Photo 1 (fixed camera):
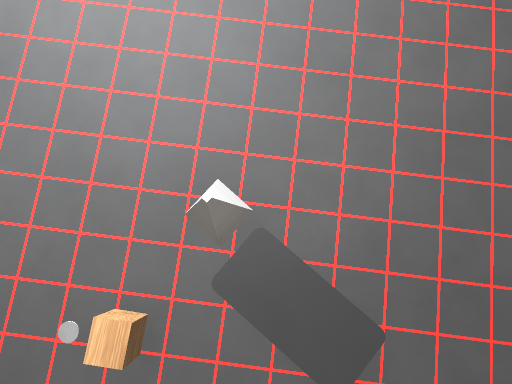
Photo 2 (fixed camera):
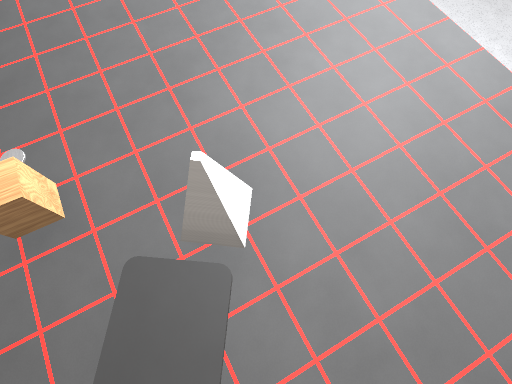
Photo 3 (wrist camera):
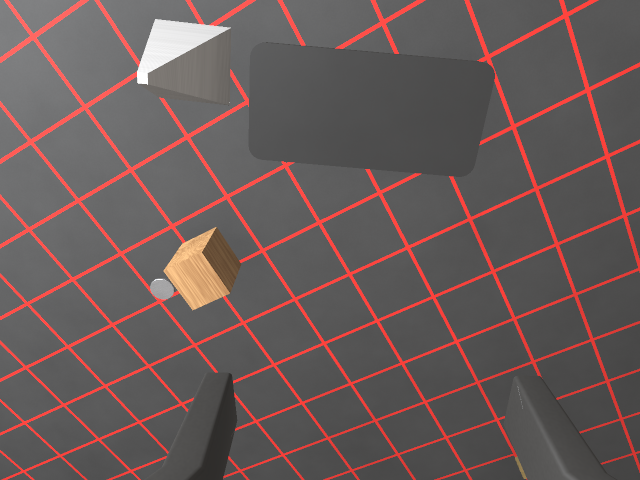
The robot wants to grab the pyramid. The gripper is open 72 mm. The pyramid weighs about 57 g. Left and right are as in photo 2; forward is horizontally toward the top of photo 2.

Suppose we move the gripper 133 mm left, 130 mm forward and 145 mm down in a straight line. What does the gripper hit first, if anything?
Nothing
